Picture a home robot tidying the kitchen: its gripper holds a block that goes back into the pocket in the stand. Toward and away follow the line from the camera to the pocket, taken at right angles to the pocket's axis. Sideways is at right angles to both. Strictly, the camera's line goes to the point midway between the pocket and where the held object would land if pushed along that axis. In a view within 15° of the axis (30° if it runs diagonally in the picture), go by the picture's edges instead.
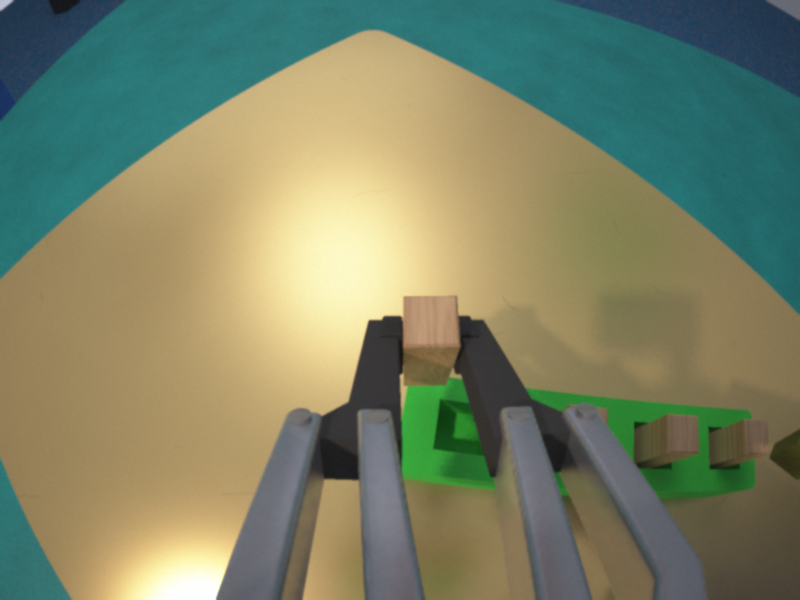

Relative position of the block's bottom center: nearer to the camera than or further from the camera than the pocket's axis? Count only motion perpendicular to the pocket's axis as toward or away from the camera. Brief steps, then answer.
Bottom at (424, 366), pocket at (462, 427)
Gap along the axis ≈ 16.7 mm
Pushed straight in, it lands at (421, 379)
Its miss has a component of 27.7 px further from the camera
Scale that way ≈ 2.46 px/mm
Offset = 27.7 / 2.46 = 11.3 mm
=> further
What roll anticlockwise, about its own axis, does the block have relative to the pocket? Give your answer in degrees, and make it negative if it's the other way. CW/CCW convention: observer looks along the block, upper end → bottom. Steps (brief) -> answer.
Across its bottom, its midline runs from (405, 366) to (443, 365)
Matched to the pocket, that would run from (405, 363) to (443, 368)
So it's rolled about 10° anticlockwise
=> 10
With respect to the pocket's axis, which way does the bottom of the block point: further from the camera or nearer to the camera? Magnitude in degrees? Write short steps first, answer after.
If it were straight, the block would be seen about 20° from end-on
It's seen about 17° from end-on
Its upper end leans 20 - 17 = 3° nearer to the camera, so its bottom points further from the camera
=> 3° further
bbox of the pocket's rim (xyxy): [432, 398, 490, 456]
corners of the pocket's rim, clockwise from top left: (440, 398), (490, 405), (485, 456), (432, 449)
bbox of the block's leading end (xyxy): [404, 347, 443, 384]
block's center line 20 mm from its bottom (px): (427, 347)
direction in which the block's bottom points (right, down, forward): [0.01, 0.43, 0.90]
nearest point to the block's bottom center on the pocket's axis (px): (469, 418)
